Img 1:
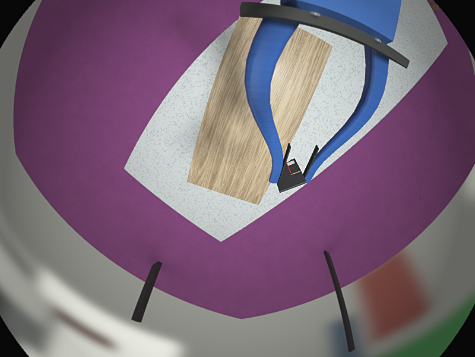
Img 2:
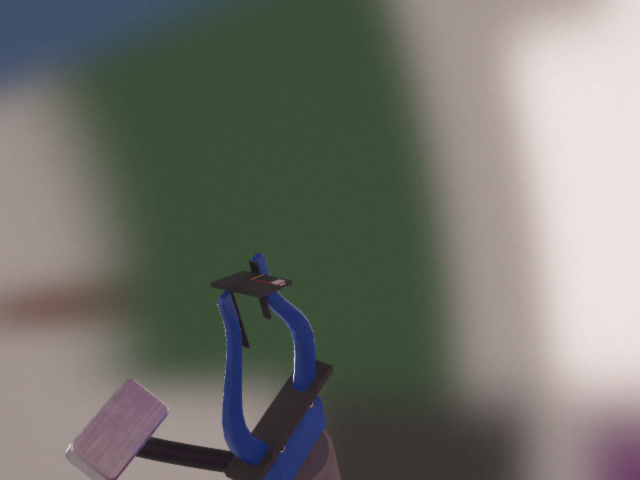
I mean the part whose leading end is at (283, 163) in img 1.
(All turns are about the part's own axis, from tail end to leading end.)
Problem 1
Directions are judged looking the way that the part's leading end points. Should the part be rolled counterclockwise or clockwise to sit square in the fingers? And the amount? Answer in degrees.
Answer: 26° clockwise

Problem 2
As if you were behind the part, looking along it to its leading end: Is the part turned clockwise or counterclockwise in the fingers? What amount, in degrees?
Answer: 26° counterclockwise

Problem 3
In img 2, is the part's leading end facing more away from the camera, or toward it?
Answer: Toward

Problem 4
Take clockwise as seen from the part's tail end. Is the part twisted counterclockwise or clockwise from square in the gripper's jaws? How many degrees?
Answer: 26° counterclockwise

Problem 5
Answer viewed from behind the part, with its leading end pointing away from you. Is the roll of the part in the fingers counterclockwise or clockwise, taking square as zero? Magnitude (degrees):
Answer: 26° counterclockwise
